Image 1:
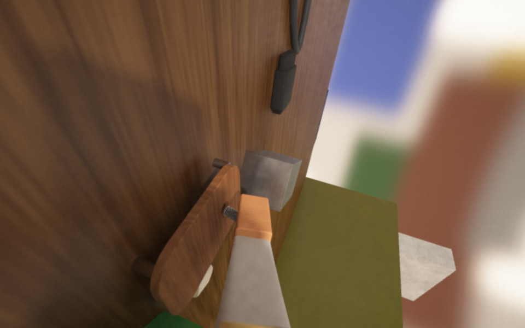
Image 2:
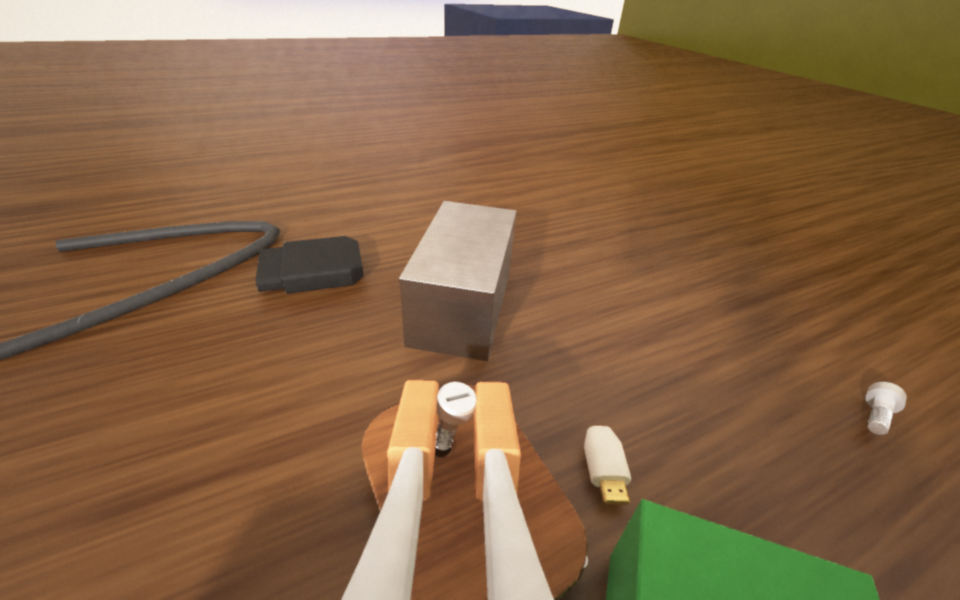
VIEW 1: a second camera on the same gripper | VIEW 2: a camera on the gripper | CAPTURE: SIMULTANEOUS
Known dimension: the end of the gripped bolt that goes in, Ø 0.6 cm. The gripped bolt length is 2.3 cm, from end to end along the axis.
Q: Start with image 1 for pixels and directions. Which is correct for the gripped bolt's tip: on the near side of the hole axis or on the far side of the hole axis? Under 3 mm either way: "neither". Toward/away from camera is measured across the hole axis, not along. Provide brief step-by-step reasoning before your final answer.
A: Image 1: tip at (225, 210), hole at (224, 209)
Image 2: tip at (442, 441), hole at (440, 444)
Let g be the gap along the axis, d the offset away from image 1's camera, and s the offset downward in image 1
s ≈ 0.1 mm
In image 1 it looks 0.9 mm out along the axis: 0.95 g + 0.31 d = 0.9
In image 2 it looks 0.5 mm across the axis (right is positive): 0.58 d + 0.81 s = 0.5
Solving: g = 0.7 mm, d = 0.7 mm
=> neither
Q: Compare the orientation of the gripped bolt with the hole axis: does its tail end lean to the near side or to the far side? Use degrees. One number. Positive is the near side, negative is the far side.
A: -5
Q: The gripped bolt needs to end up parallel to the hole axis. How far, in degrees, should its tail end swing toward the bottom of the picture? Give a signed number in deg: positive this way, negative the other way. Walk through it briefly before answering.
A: Tip at (225, 210)
10 mm back along its center line: (241, 219)
If it were straight, that would be at (242, 216)
The difference has a component of 3.5 px toward the bottom of the picture
At about 1.91 px/mm, that's 3.5 / 1.91 = 1.8 mm
Its tail end leans asin(1.8 / 10) = 10° that way, so its tip points toward the top of the picture
=> -10
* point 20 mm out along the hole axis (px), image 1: (258, 221)
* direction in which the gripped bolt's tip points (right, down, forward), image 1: [-0.87, -0.46, 0.19]
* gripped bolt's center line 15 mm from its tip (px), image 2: (452, 414)
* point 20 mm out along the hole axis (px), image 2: (440, 404)
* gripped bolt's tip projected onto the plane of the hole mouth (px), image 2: (442, 443)
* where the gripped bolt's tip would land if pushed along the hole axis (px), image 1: (224, 209)
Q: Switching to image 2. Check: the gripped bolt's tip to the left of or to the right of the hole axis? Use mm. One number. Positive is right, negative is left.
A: +0.5
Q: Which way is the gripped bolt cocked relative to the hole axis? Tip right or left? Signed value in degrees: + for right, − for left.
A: -11
